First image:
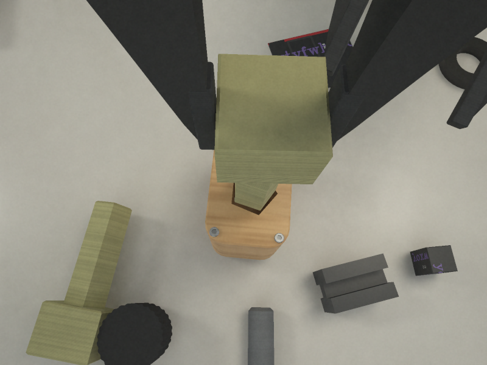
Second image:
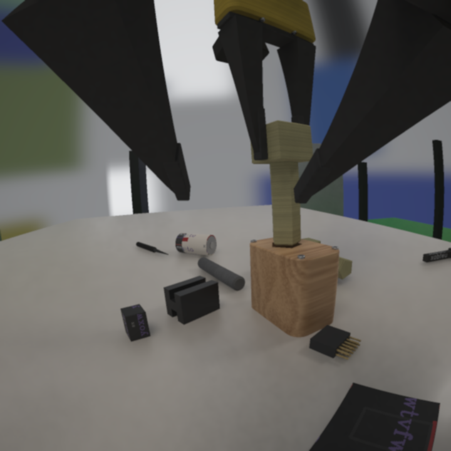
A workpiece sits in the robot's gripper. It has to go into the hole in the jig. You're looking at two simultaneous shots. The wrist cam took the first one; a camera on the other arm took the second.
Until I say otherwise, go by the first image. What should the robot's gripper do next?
Roll the workpiece 4.4 degrees clockwise, as seen from its top. Then guide it straight in.
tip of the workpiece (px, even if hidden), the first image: (253, 190)
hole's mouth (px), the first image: (252, 191)
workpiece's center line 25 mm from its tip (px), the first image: (256, 174)
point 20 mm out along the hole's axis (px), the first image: (255, 179)
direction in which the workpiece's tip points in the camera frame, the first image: [-0.03, 0.31, 0.95]
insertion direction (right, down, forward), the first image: [-0.02, 0.31, 0.95]
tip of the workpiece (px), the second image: (286, 242)
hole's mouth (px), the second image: (285, 244)
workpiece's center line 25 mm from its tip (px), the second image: (285, 211)
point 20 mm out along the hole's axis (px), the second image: (285, 219)
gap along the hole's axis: 1.4 mm
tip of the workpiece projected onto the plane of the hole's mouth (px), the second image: (286, 244)
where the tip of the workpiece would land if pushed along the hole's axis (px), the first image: (252, 191)
